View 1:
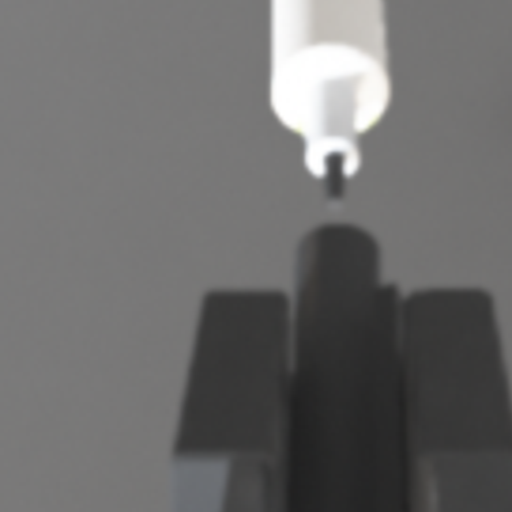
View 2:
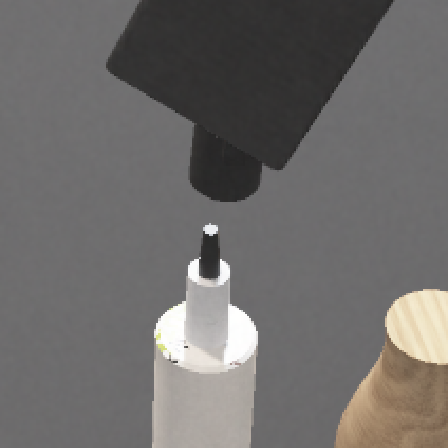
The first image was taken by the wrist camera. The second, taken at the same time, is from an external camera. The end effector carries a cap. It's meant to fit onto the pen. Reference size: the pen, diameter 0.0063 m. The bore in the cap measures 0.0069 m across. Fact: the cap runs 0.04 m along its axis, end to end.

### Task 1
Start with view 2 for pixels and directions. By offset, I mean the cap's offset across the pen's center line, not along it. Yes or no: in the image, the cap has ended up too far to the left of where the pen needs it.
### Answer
No
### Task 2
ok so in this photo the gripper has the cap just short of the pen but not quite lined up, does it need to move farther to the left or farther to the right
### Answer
farther to the left
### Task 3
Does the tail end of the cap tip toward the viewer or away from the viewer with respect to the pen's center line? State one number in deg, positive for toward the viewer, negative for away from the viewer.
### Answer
-0.7
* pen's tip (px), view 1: (335, 204)
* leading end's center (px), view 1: (338, 254)
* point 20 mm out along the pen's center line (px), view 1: (339, 339)
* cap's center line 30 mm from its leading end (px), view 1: (337, 474)
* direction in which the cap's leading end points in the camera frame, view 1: [-0.02, -0.52, 0.85]
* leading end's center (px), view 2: (224, 179)
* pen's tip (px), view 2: (210, 229)
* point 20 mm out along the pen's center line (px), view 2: (215, 113)
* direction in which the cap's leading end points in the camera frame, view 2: [-0.03, 0.80, 0.60]
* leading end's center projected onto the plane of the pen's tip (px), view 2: (221, 232)
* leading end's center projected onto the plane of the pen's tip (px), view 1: (335, 194)
